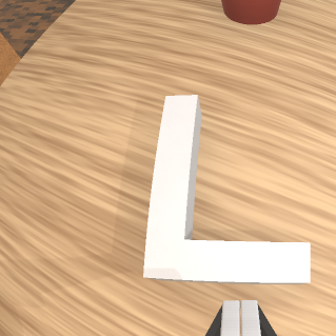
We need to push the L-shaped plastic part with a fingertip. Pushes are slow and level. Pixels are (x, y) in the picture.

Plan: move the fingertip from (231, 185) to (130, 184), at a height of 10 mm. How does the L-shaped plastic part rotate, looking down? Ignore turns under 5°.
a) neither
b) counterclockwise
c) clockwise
b

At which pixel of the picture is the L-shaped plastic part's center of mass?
(199, 211)

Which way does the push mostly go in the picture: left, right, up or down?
left
